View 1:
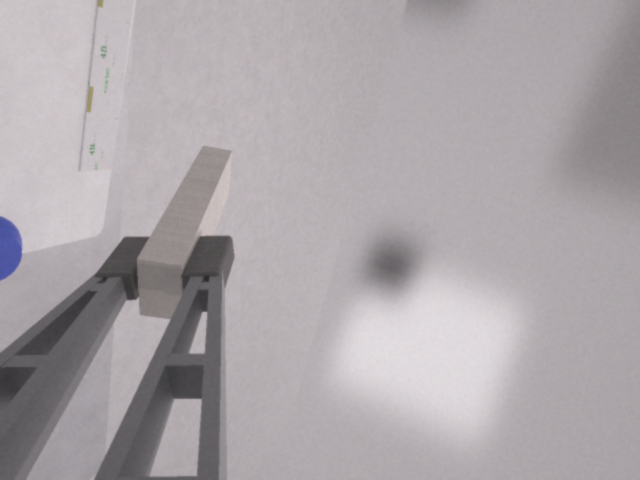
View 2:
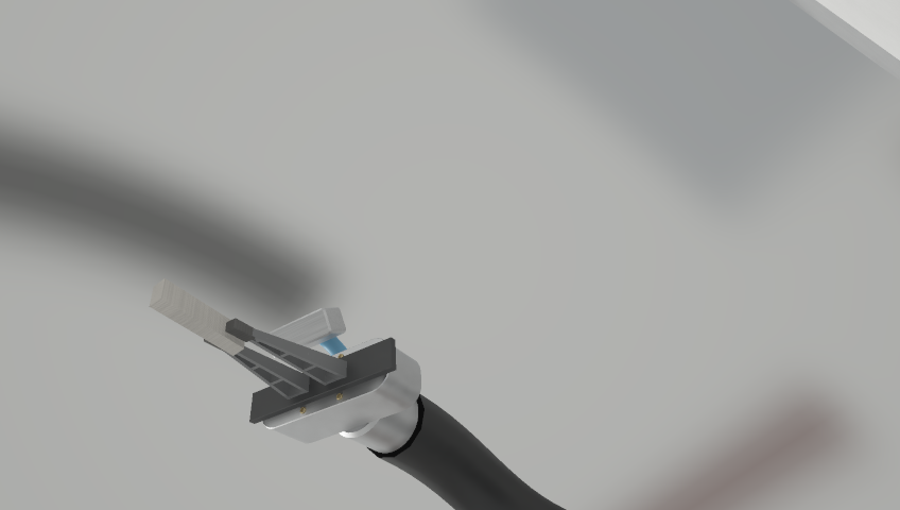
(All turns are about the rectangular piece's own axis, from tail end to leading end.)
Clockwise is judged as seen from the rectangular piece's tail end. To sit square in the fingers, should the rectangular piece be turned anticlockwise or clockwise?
Anticlockwise
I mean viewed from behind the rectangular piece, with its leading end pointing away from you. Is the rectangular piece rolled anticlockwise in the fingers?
No
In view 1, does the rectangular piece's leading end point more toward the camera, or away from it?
Away
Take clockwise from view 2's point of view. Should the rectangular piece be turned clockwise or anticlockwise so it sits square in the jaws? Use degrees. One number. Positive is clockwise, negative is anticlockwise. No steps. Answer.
11
